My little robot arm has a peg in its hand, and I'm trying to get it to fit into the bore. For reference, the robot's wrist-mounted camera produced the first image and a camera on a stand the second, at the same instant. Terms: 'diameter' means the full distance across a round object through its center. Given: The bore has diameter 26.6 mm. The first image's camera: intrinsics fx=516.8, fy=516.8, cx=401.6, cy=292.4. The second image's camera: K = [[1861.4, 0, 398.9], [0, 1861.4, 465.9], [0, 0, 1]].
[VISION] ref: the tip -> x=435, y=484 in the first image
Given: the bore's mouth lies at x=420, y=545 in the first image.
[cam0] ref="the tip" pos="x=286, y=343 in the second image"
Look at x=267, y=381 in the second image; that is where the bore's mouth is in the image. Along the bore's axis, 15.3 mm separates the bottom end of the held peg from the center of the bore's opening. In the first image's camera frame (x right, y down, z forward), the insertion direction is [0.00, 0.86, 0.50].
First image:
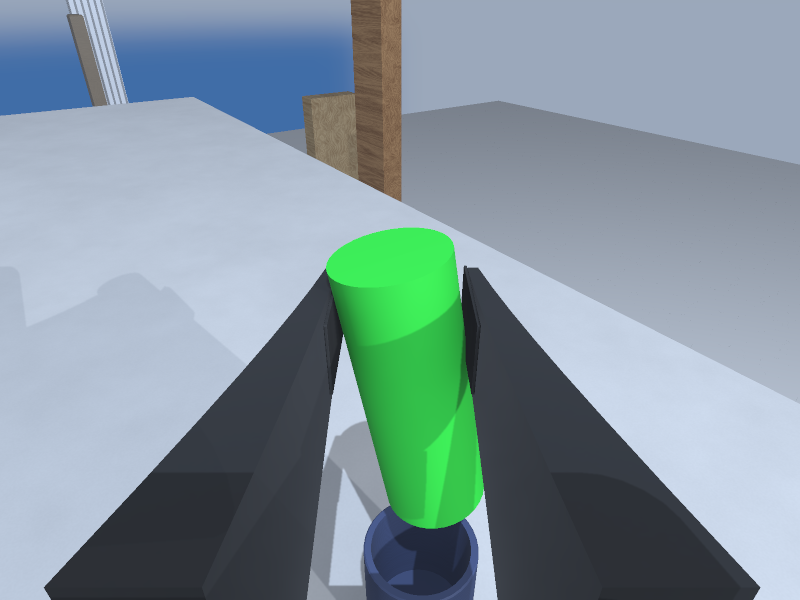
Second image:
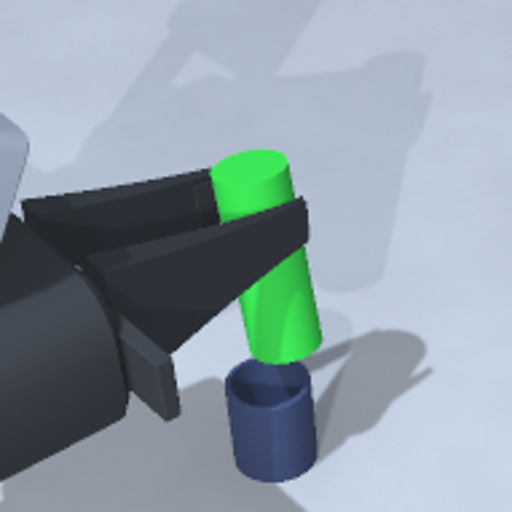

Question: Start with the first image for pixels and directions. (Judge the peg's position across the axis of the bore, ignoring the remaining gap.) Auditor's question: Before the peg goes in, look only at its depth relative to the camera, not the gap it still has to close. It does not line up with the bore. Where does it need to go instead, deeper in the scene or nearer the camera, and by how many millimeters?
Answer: Nearer the camera, 7 mm
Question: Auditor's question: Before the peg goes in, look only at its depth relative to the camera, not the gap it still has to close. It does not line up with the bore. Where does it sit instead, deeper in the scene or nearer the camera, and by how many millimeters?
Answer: Deeper in the scene, 7 mm
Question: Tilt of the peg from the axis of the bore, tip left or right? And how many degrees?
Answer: Right, 9°
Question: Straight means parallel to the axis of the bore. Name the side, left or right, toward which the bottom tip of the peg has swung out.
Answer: right
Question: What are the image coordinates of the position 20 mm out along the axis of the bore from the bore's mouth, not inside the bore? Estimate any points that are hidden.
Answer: x=422, y=495
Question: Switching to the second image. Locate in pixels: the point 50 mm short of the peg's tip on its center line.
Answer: x=259, y=216
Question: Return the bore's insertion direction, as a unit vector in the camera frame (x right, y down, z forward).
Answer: [0.04, 0.74, 0.68]
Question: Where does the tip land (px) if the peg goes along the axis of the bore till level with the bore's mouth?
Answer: x=289, y=377
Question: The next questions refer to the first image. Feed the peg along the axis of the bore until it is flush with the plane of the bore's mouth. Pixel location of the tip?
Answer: x=433, y=521
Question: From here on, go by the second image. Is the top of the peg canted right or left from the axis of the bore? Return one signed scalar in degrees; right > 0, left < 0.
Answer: -5
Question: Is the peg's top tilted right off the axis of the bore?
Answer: No
